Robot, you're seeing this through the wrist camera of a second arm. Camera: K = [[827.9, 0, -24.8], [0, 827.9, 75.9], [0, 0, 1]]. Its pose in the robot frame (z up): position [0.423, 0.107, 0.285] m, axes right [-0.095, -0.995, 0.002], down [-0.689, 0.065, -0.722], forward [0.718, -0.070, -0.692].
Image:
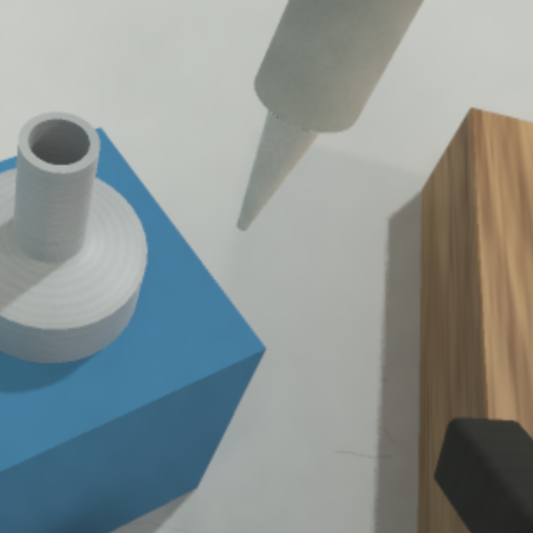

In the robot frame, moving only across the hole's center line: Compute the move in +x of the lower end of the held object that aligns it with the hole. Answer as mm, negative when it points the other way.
28.8

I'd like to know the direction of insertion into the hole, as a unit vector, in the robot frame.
[0.00, 0.00, -1.00]

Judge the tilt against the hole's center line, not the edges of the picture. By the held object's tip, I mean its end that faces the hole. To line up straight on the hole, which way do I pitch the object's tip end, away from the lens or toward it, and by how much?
Away from the lens, 6°

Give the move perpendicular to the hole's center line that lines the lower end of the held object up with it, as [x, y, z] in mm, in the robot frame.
[28.8, 31.6, 0.0]

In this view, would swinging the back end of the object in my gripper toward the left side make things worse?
No

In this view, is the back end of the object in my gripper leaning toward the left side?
No

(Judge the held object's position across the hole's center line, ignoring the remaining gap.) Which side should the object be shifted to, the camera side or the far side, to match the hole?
The far side, 13.8 mm.

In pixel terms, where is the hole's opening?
(59, 141)

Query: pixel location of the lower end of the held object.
(242, 226)

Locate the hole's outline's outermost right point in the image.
(89, 148)

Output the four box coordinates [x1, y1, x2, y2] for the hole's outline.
[28, 118, 89, 165]

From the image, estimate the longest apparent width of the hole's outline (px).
62 px

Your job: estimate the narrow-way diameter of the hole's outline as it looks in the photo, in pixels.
46 px

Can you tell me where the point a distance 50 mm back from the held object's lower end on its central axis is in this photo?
(341, 23)

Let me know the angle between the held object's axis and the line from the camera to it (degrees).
46°

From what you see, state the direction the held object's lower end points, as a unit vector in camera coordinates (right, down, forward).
[-0.12, 0.76, 0.63]

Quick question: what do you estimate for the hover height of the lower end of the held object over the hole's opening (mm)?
3.5 mm

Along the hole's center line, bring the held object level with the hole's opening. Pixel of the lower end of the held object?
(238, 237)
